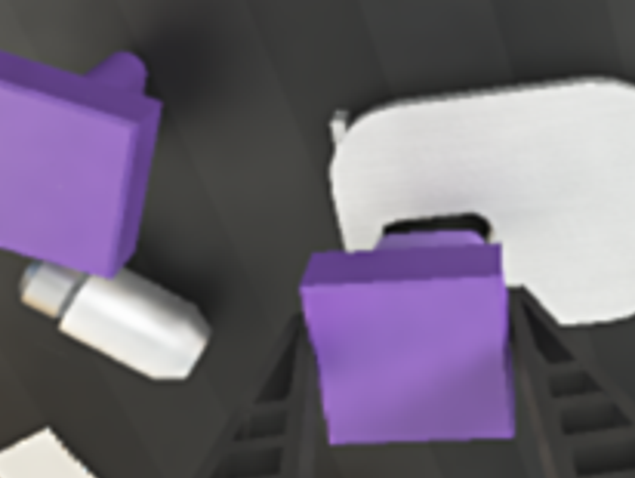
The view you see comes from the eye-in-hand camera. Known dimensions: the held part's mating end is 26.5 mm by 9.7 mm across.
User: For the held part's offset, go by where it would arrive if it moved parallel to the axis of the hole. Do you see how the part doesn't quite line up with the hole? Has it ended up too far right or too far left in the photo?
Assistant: It's ended up too far left.
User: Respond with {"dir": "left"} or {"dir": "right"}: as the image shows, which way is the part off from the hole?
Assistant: {"dir": "left"}
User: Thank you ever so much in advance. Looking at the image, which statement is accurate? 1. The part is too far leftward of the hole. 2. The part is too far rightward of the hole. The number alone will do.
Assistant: 1
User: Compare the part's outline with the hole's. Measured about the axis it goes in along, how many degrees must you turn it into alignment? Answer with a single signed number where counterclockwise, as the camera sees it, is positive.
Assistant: +3 degrees
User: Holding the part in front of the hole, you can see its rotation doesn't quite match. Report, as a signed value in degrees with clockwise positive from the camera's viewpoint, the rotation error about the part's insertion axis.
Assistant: +3 degrees
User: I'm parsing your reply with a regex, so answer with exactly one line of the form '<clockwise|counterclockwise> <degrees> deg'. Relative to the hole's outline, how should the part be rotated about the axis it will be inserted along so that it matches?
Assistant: counterclockwise 3 deg
